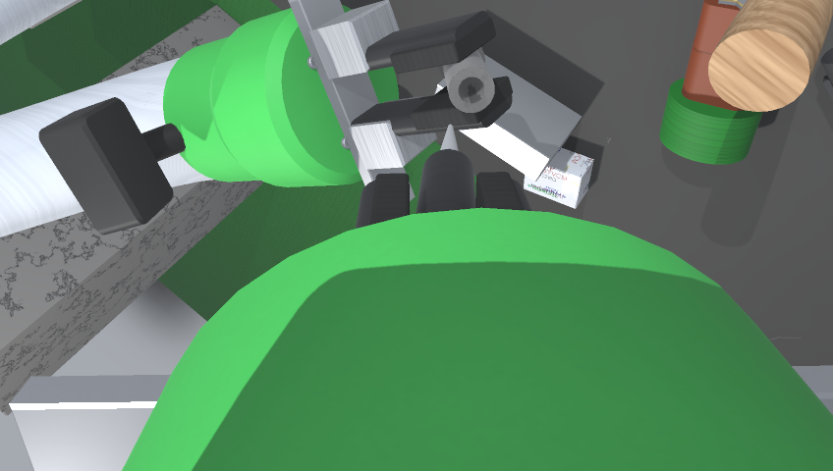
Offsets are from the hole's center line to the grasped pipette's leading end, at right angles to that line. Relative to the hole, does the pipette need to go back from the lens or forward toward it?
Forward toward the lens, 8.6 mm.
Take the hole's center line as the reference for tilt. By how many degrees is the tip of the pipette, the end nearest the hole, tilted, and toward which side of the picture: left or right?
4° to the right
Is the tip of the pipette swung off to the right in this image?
Yes.
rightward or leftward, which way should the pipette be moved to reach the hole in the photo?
rightward
